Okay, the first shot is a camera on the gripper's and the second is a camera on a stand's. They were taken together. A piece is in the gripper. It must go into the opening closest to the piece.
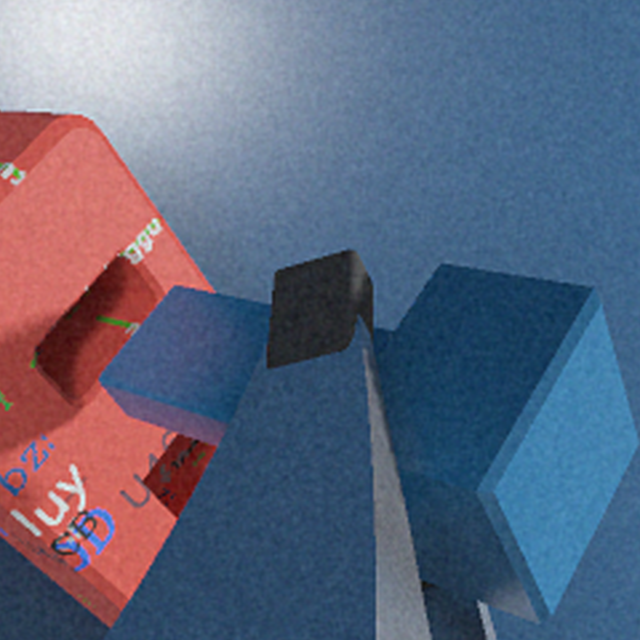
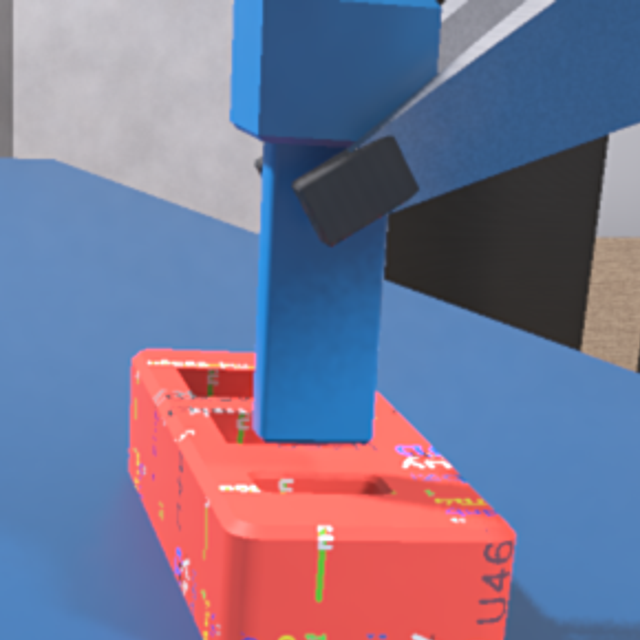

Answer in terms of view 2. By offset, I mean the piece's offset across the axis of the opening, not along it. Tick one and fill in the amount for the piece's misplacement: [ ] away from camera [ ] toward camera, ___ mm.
Away from camera, 3.6 mm
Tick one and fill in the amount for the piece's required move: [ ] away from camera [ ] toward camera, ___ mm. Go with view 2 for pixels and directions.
Toward camera, 3.6 mm
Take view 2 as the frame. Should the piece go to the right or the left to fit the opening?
It should go to the right.
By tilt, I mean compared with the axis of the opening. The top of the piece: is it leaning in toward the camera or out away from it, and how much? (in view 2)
Out away from the camera, 2 degrees
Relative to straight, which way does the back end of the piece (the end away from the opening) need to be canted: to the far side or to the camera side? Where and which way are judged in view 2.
Camera side
